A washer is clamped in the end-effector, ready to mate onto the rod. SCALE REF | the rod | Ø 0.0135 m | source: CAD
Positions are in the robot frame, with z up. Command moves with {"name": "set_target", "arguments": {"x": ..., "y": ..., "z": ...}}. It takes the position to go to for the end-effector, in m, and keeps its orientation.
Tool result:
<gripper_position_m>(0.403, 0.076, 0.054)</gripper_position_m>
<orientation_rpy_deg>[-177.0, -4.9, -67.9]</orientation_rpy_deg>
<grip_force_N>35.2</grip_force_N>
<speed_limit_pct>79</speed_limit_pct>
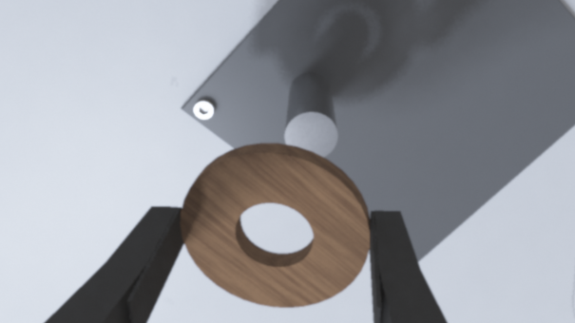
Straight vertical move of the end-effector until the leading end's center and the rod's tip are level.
{"name": "set_target", "arguments": {"x": 0.403, "y": 0.076, "z": 0.036}}
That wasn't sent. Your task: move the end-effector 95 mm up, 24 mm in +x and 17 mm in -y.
{"name": "set_target", "arguments": {"x": 0.427, "y": 0.059, "z": 0.149}}
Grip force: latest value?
35.2 N
